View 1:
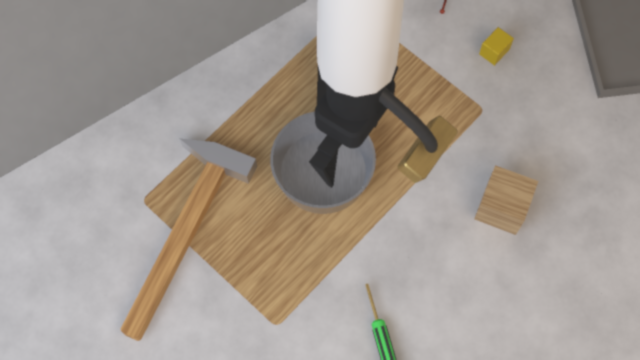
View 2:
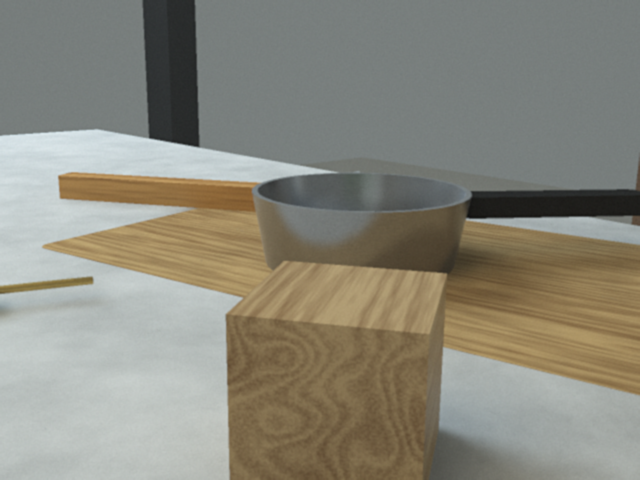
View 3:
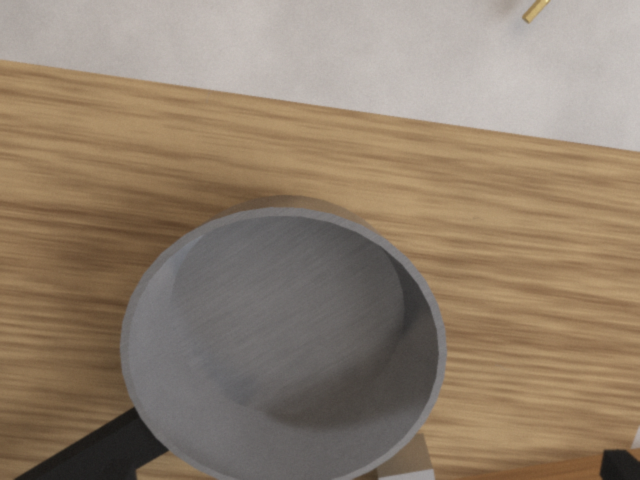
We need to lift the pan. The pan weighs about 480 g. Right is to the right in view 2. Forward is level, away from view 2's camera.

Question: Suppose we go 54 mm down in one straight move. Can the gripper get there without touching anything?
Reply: Yes.
